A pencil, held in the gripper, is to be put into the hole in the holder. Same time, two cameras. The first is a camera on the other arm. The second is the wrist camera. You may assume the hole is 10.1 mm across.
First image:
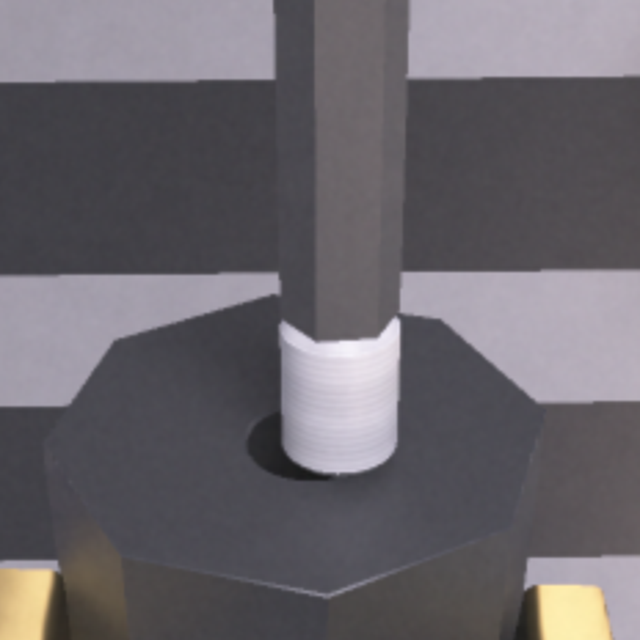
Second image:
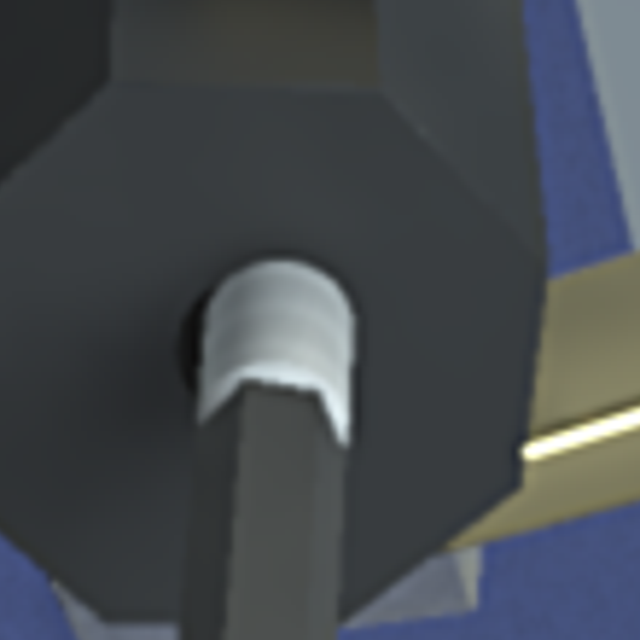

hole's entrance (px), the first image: (310, 439)
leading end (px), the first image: (339, 451)
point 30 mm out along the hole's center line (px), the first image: (312, 84)
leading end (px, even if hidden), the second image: (279, 318)
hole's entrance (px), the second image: (257, 354)
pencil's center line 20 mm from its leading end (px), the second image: (265, 520)
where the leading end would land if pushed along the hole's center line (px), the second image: (279, 315)
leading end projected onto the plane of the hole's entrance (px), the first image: (339, 454)
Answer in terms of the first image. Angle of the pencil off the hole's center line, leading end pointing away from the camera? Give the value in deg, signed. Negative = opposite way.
-3
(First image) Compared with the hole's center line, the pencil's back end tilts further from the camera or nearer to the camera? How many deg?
3° further
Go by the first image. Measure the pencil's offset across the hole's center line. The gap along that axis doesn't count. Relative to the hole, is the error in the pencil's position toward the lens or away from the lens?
Toward the lens
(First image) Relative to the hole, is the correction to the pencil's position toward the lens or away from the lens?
Away from the lens
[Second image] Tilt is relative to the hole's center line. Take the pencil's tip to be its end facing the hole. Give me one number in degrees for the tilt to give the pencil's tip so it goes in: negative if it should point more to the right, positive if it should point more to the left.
+3°
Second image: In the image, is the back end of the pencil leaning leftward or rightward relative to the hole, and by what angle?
Leftward, 3°
